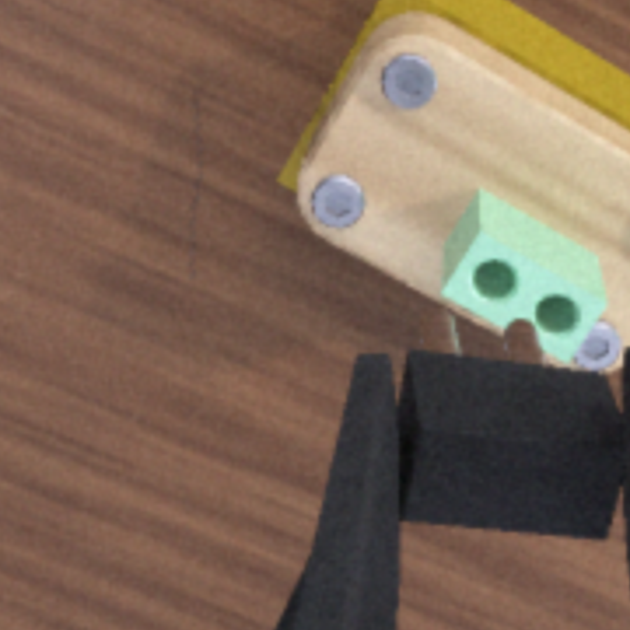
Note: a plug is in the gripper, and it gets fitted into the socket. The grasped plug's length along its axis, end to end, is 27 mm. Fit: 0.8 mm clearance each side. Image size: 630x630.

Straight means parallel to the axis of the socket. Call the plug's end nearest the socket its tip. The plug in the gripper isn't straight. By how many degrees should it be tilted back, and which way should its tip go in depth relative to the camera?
5°, tip away from the camera
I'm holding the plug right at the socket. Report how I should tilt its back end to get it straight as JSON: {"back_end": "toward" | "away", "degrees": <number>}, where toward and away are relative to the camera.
{"back_end": "toward", "degrees": 5}
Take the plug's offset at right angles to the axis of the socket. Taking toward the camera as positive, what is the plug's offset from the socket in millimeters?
7.9 mm
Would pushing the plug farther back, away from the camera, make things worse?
No
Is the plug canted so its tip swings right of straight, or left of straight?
Left
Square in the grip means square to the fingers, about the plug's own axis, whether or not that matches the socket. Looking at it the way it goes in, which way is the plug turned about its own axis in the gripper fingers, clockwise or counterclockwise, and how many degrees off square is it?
13° clockwise
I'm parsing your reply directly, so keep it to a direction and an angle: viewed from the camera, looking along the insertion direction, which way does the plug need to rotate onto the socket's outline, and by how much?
clockwise 20°
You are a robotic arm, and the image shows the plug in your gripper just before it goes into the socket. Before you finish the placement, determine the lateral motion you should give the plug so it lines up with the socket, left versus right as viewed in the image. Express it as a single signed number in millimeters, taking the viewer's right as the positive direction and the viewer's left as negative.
+4.8 mm
